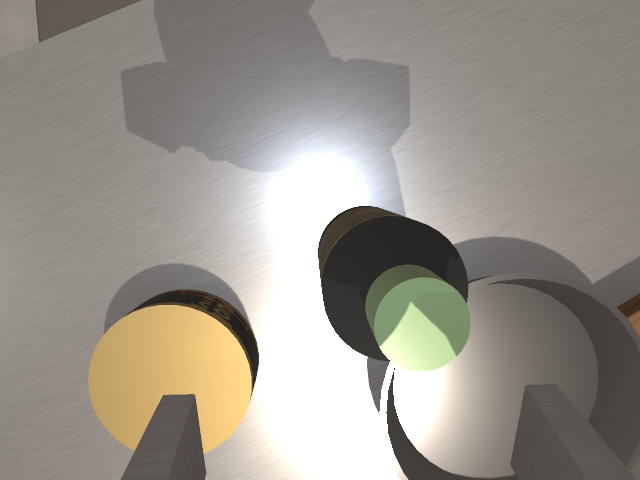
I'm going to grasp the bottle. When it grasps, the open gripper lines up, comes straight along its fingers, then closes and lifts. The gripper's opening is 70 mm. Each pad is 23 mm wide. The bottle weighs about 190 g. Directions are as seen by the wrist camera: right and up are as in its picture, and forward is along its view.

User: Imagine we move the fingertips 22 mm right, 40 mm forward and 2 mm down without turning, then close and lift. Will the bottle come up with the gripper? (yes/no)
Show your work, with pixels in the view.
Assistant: Open fingertips: (306, 386) and (533, 379)
Their height above the table: 132 mm
Way in: clear.
The fingers overlap it by 4 mm from their tips.
They meet a corner or a slope.
That's too steep for friction to hold.
Answer: no
